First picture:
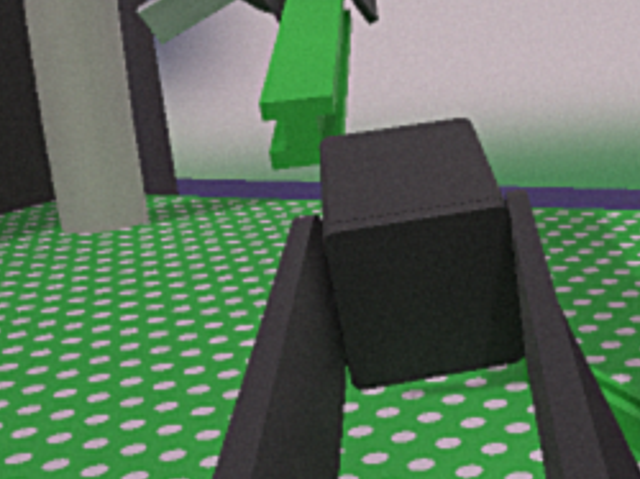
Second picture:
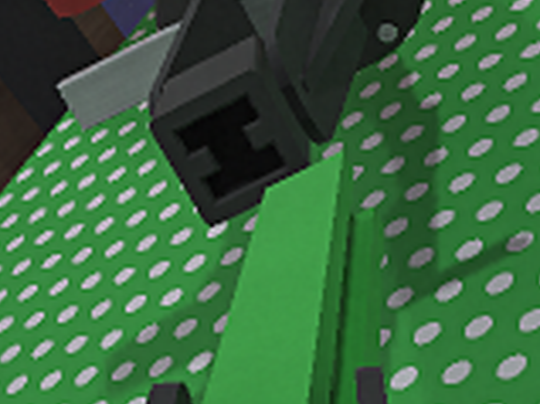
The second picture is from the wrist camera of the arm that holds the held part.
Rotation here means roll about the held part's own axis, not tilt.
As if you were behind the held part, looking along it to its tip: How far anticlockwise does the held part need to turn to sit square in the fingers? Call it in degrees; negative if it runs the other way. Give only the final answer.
-24

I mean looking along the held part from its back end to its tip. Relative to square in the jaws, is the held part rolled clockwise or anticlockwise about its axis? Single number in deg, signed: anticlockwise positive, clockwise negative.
24
